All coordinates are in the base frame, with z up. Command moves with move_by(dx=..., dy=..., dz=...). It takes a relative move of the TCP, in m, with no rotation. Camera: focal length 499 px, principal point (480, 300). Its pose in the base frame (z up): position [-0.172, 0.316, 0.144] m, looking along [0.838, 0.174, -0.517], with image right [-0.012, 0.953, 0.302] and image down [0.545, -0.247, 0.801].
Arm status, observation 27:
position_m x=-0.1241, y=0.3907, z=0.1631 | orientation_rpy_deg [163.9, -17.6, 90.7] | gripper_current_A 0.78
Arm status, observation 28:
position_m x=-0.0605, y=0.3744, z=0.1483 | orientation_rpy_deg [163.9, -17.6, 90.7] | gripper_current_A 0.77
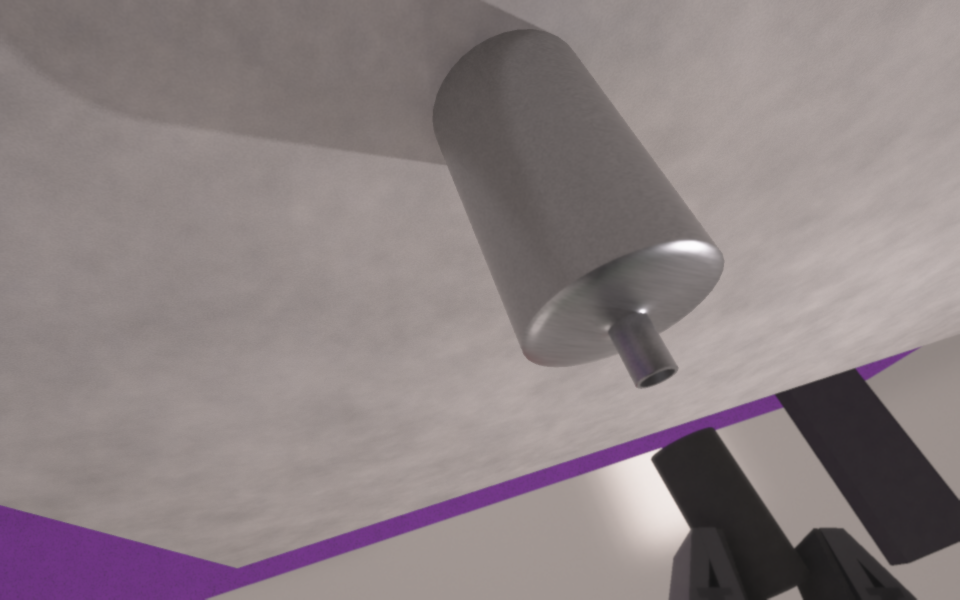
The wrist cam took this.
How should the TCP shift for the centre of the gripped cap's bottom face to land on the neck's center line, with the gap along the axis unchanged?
move_by(dx=-0.0016, dy=0.0018, dz=0.0000)
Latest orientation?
[163.9, -17.6, 90.7]
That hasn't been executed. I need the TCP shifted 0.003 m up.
move_by(dx=0.0000, dy=0.0000, dz=0.0030)
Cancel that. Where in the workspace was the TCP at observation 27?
x=-0.1241, y=0.3907, z=0.1631
